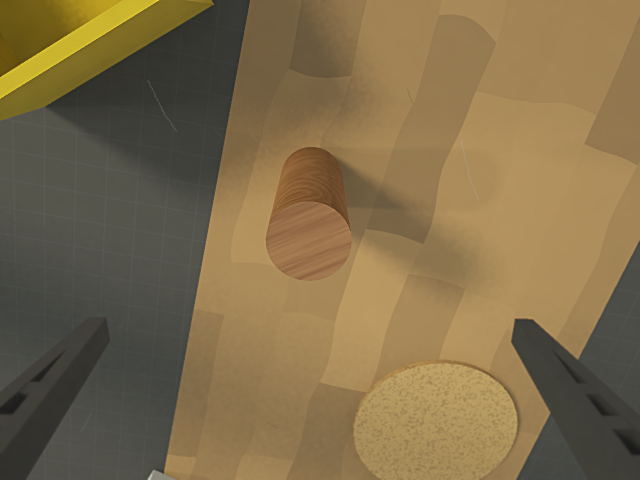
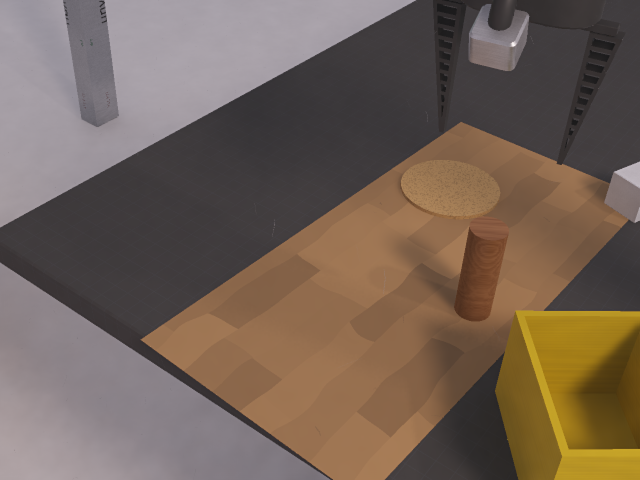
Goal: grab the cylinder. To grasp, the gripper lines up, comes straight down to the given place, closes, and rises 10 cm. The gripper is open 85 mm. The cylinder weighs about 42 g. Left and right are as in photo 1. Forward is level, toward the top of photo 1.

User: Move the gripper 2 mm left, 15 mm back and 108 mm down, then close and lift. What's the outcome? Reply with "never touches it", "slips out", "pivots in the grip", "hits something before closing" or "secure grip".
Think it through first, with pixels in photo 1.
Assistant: Open fingertips: [204, 218] and [413, 219]
Their height above the table: 66 mm
Way in: clear.
The fingers overlap it by 23 mm from their tips.
Width at the pads: 31 mm
Once gripped, the pads press on it head-on.
Weight: about 42 g
Center of mass: [310, 204], 1 mm horizontally from the middle of where it's gripped
The pads can hold that.
Answer: secure grip

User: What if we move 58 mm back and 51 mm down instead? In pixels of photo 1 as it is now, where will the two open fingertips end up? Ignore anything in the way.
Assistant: [188, 395] and [439, 396]

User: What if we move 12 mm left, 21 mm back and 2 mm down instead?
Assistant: [72, 405] and [443, 406]
